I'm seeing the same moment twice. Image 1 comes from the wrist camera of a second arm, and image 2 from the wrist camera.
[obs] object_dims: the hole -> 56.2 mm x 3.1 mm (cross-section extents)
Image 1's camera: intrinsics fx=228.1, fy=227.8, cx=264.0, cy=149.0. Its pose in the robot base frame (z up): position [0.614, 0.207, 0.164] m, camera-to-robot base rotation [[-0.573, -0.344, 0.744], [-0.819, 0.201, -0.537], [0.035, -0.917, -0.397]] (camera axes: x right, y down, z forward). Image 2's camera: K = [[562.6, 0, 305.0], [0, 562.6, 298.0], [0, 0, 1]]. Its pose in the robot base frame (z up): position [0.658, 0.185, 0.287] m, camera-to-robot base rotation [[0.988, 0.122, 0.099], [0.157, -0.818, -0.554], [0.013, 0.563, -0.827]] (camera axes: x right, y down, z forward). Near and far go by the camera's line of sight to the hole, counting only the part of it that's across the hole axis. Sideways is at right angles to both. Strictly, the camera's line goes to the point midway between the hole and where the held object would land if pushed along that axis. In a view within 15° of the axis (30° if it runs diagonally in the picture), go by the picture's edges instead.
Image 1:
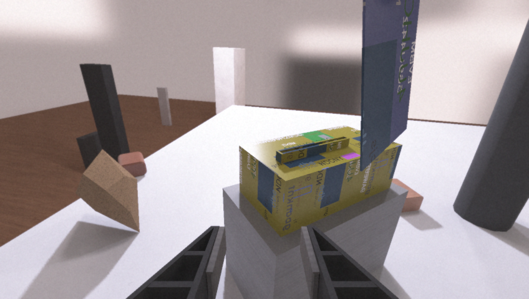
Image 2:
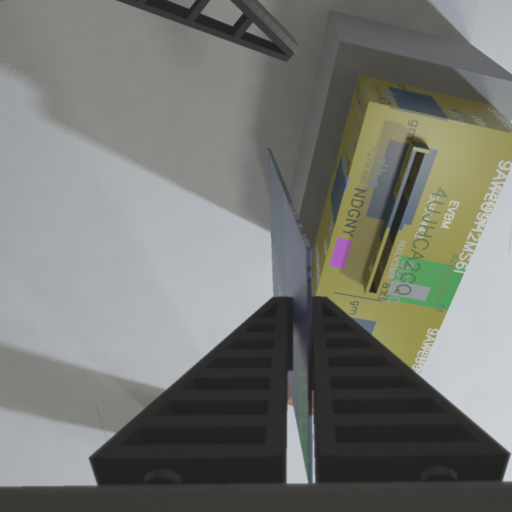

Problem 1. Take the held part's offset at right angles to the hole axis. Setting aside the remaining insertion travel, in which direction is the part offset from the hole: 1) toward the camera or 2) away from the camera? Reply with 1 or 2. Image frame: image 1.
1

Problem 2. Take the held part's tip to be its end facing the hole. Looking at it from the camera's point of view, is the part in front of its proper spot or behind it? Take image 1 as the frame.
front

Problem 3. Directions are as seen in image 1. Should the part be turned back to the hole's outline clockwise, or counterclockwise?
clockwise

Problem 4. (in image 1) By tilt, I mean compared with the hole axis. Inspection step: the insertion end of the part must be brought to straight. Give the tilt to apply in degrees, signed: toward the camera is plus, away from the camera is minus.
4°

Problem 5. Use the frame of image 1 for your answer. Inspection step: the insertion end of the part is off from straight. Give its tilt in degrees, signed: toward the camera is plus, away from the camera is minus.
-4°

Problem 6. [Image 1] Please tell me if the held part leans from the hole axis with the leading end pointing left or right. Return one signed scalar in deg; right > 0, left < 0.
10

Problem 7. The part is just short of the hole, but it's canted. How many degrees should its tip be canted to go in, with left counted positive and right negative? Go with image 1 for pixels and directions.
+10°

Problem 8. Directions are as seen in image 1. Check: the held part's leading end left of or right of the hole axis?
right
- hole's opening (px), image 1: x=316, y=144
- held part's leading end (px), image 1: x=386, y=147
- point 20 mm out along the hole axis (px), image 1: x=320, y=113
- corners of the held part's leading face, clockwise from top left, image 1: x=361, y=169, x=403, y=129, x=405, y=130, x=363, y=170
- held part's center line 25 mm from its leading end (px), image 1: x=390, y=95
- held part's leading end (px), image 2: x=272, y=231
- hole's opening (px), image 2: x=394, y=227
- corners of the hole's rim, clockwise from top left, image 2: x=416, y=151, x=425, y=153, x=376, y=293, x=368, y=292
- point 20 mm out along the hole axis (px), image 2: x=403, y=256
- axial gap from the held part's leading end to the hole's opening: 0.0131 m
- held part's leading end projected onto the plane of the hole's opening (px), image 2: x=273, y=213
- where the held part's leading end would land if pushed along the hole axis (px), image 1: x=380, y=171

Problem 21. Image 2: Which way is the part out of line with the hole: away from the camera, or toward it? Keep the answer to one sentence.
It is out of line toward the camera.

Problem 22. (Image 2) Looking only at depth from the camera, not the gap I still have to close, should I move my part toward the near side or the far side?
Toward the far side.
